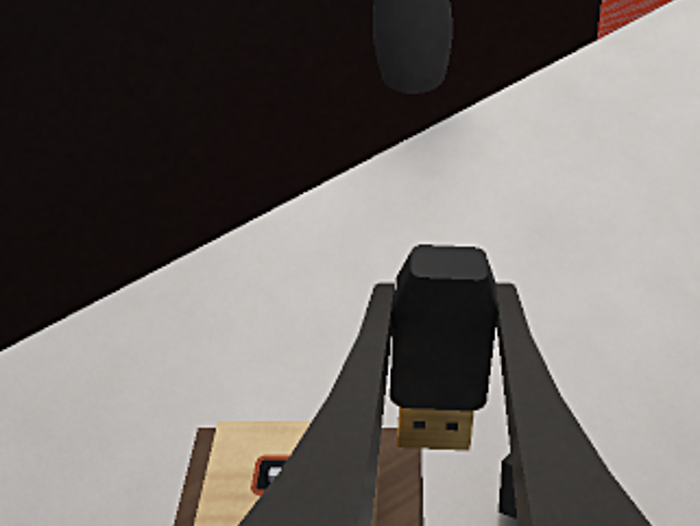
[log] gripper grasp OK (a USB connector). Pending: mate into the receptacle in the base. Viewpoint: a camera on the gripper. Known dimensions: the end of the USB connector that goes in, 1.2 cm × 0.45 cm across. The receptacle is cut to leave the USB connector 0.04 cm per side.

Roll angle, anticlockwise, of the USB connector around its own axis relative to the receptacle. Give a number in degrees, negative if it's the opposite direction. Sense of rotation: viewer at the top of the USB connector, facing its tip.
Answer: 0.0
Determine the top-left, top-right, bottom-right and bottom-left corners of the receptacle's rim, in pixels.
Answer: (261, 459), (337, 459), (334, 490), (255, 490)
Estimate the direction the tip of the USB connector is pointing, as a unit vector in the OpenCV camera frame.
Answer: [-0.07, 0.89, 0.45]
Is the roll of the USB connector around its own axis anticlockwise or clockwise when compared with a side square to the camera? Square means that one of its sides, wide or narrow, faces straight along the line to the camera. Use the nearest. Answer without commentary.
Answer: Anticlockwise
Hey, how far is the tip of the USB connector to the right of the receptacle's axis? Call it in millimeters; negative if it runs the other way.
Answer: +22.9
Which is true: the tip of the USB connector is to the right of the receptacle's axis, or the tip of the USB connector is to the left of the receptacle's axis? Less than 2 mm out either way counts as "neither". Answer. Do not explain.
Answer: Right
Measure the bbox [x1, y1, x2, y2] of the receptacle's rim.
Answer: [255, 459, 337, 490]
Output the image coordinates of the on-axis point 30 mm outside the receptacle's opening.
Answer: (276, 362)
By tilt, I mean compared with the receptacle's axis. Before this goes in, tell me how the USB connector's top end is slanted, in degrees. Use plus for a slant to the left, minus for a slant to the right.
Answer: -5.2°
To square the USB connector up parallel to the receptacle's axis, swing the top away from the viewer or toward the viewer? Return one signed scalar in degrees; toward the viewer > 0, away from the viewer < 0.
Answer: +7.9
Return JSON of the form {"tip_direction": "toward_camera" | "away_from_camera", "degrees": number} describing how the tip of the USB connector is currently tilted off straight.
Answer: {"tip_direction": "toward_camera", "degrees": 7.9}
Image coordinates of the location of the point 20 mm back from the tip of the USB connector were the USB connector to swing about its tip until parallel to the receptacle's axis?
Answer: (432, 364)
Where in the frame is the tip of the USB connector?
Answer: (433, 438)
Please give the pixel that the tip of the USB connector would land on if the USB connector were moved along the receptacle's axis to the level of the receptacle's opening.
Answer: (433, 454)
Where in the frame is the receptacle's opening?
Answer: (297, 474)
